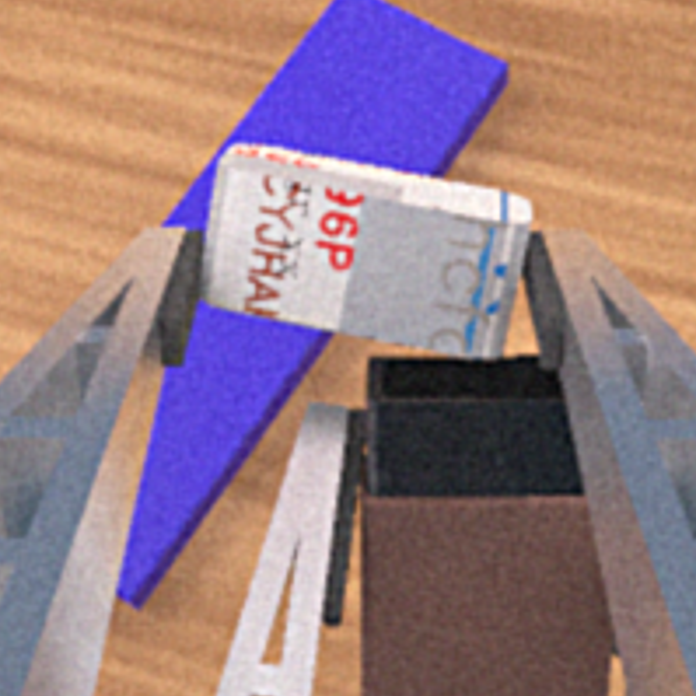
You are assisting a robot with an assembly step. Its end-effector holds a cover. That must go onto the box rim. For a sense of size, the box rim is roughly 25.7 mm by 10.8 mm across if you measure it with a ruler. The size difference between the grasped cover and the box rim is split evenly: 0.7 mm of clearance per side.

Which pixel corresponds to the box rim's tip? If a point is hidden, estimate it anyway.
(495, 377)
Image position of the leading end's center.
(353, 314)
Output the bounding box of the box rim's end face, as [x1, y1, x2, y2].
[366, 353, 630, 402]
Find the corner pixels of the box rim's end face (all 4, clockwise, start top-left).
(366, 354), (615, 353), (630, 400), (366, 402)
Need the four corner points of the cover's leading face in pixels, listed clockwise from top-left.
(217, 267), (504, 323), (503, 365), (189, 303)
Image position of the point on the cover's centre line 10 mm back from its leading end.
(371, 216)
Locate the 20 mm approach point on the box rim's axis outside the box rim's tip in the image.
(501, 188)
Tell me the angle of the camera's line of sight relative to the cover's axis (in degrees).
75°
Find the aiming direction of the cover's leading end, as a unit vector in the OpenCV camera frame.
[-0.18, 0.97, 0.14]
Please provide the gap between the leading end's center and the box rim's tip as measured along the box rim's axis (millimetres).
6.8 mm
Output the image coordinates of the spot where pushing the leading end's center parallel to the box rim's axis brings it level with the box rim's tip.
(353, 376)
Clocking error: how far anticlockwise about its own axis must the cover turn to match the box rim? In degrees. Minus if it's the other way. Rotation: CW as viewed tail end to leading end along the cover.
6
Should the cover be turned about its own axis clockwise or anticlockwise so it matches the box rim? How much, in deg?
anticlockwise, 6°
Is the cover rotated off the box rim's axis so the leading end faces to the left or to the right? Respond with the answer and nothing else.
left
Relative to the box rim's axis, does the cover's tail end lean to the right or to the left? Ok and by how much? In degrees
right, 10°
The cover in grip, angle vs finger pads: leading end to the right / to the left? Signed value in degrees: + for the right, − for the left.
-10
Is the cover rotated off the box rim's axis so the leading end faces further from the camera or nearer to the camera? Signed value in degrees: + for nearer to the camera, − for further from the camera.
9
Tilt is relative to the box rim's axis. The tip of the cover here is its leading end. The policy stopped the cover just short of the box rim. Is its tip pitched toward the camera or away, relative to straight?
Its tip is pitched toward the camera.
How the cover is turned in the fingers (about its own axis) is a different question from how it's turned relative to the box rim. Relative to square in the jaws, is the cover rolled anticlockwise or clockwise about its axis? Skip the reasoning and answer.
clockwise
